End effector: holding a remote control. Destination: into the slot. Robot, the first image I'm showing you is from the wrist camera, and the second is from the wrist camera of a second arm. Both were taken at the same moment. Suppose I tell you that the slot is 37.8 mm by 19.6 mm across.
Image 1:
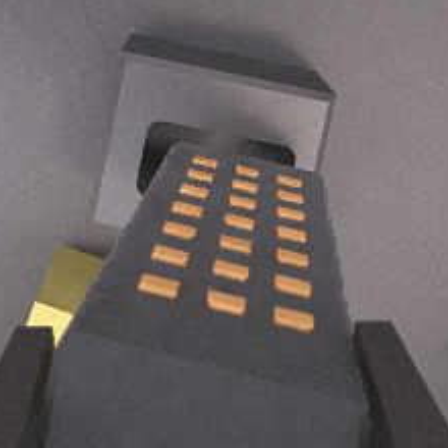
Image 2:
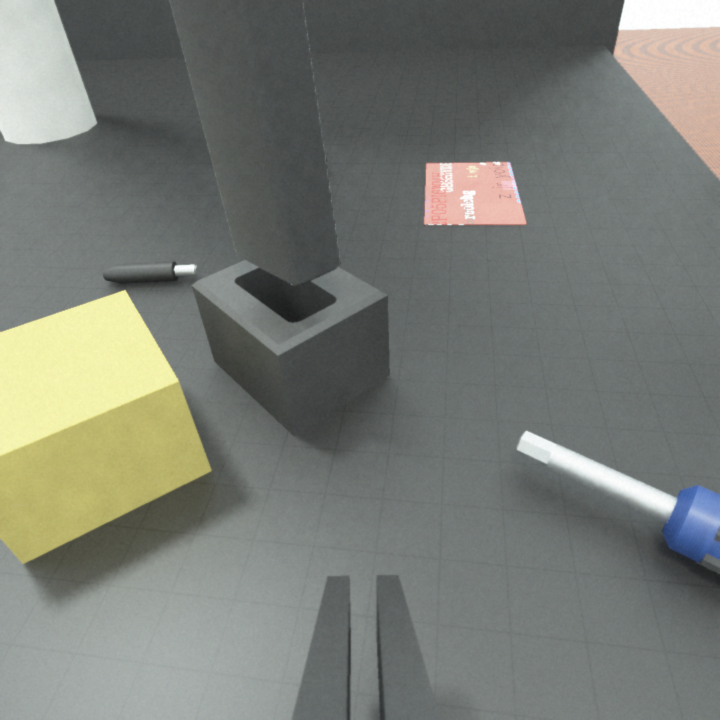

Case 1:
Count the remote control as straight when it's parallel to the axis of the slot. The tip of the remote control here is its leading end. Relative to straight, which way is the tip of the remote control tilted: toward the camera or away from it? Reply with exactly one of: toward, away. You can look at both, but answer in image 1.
away

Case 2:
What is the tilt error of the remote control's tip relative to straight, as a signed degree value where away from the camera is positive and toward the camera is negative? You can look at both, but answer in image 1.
+3°

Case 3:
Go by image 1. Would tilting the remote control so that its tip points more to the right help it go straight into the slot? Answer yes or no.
no

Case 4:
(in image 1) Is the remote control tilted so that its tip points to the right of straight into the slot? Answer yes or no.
yes

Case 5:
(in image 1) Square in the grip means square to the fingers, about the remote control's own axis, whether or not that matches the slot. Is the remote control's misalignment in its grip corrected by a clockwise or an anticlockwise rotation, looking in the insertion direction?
Anticlockwise

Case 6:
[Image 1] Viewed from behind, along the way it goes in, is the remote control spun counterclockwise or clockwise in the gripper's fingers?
clockwise

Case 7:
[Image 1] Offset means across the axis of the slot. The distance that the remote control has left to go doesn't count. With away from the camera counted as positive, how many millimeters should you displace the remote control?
-2 mm

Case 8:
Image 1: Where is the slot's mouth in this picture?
(215, 171)

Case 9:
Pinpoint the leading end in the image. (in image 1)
(241, 193)

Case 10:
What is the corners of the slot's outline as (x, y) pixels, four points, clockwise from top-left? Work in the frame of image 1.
(149, 118), (298, 148), (282, 224), (133, 194)

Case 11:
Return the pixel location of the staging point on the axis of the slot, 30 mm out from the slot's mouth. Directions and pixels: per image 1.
(219, 210)

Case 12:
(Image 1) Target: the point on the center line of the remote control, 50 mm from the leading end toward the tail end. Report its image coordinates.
(228, 268)

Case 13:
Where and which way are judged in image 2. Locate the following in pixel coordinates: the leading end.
(287, 262)

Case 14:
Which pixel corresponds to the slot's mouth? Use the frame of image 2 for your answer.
(283, 289)

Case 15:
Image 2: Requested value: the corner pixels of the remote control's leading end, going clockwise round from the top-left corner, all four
(240, 257), (278, 241), (338, 267), (297, 287)

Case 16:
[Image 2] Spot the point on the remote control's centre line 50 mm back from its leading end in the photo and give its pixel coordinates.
(252, 92)

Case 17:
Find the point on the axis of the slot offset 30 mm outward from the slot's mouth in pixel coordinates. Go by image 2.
(269, 207)

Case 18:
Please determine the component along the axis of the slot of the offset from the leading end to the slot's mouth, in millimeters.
13 mm

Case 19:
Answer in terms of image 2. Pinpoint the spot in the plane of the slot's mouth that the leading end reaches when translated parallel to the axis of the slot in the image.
(292, 296)

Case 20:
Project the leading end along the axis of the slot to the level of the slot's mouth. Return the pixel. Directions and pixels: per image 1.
(238, 177)

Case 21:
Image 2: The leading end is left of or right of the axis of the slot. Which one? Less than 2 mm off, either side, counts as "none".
right

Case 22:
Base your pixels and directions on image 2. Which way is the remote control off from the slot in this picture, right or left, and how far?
Right, 3 mm
